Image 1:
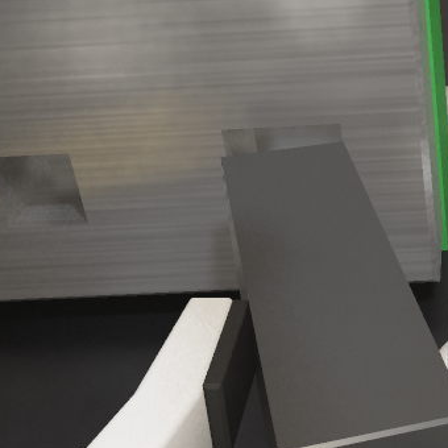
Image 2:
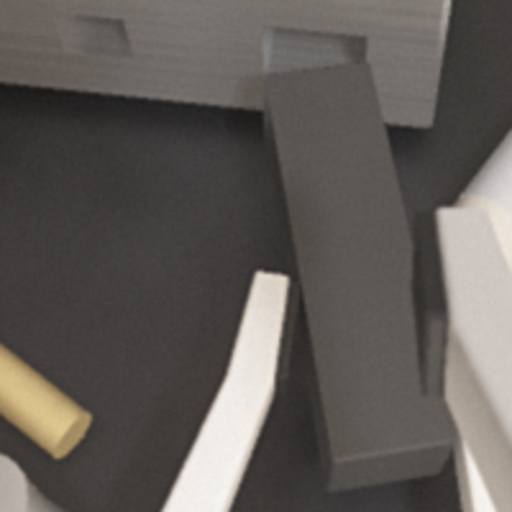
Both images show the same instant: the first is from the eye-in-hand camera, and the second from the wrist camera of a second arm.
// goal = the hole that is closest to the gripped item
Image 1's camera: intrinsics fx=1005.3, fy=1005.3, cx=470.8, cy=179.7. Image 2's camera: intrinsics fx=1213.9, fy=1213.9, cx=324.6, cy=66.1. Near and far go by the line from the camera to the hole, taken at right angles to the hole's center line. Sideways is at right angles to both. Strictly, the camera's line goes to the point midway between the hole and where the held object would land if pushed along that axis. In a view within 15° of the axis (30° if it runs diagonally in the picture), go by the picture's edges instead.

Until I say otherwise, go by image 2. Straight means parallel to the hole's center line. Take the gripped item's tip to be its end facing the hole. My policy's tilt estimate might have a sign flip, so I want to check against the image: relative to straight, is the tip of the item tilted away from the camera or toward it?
The tip is tilted away from the camera.
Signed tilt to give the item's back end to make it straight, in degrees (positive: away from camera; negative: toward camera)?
+2.0°
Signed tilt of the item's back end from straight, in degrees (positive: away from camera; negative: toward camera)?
-2.0°
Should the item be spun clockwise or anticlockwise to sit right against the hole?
anticlockwise
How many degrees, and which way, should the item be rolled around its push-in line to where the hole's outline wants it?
3.2° counterclockwise.
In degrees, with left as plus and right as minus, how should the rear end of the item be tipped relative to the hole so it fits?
+17.1°
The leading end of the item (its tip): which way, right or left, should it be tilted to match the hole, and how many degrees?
Right, 17.1°
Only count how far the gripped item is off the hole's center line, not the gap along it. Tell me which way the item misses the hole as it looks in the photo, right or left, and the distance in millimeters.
Right, 1 millimeter
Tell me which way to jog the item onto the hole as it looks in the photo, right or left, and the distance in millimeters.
Left, 1 millimeter
